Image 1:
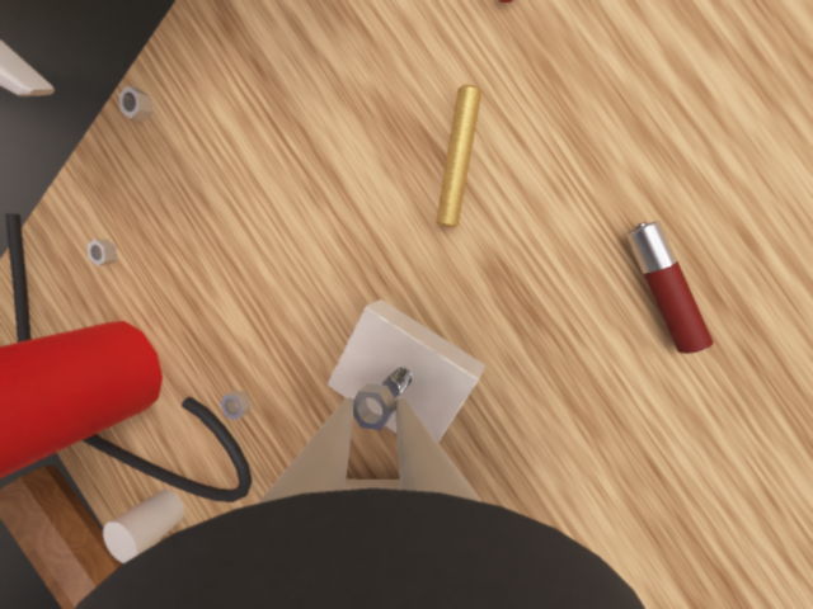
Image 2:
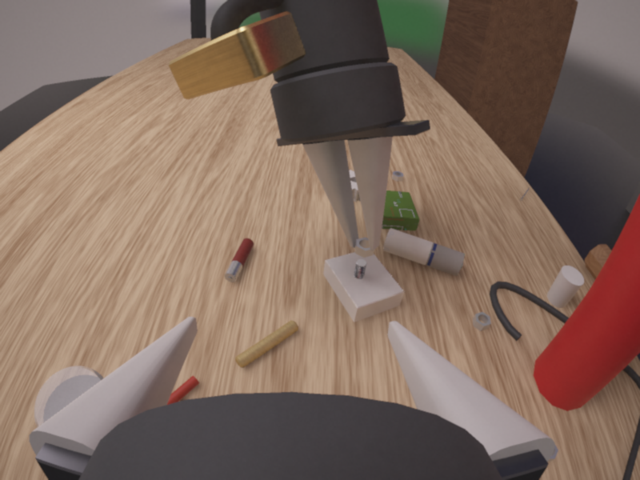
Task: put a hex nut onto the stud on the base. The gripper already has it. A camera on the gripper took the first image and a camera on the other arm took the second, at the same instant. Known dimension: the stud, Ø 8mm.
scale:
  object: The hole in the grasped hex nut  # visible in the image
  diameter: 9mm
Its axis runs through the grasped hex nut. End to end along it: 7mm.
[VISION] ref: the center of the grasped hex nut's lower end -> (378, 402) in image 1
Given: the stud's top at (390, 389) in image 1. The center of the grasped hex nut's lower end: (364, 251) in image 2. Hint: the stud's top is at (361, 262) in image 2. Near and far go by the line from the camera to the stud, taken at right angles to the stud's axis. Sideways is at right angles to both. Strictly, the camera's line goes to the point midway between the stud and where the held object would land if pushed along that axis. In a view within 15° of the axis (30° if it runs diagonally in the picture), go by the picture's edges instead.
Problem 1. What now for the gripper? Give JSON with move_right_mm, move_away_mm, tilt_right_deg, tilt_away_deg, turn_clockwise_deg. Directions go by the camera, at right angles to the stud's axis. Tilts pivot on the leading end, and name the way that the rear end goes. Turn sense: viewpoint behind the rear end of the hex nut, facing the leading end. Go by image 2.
{"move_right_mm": -0.1, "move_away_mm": -0.2, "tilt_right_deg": 0, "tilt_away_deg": 0, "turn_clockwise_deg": 0}
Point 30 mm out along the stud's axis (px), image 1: (352, 427)
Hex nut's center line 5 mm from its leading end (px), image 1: (372, 408)
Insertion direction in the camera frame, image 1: [0.34, -0.18, 0.92]
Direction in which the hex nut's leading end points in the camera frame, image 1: [0.34, -0.18, 0.92]
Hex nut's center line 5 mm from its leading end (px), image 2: (365, 245)
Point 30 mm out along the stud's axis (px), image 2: (368, 230)
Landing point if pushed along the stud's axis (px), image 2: (361, 262)
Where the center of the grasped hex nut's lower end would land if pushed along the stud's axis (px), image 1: (390, 389)
